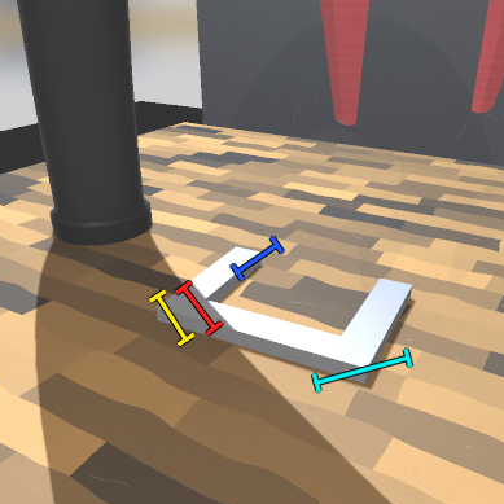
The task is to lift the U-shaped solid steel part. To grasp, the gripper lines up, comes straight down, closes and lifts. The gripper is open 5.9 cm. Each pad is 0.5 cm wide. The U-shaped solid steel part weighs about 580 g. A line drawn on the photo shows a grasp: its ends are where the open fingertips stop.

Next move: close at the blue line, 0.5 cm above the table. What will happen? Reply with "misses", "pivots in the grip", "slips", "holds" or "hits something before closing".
hits something before closing
